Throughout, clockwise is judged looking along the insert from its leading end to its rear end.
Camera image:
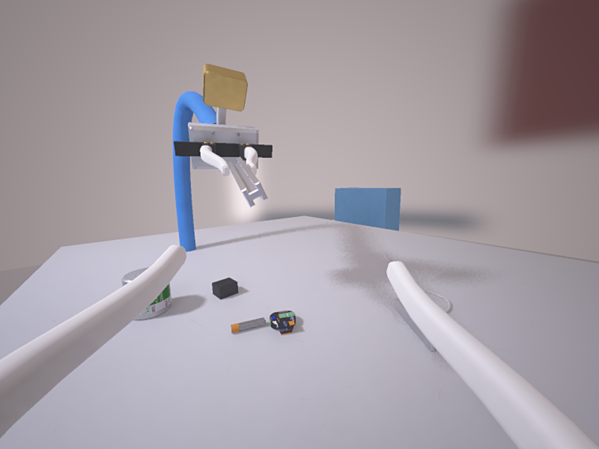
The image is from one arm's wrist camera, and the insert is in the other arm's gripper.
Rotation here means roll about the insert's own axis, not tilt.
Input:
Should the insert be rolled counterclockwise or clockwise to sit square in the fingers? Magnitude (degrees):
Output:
26.5° clockwise
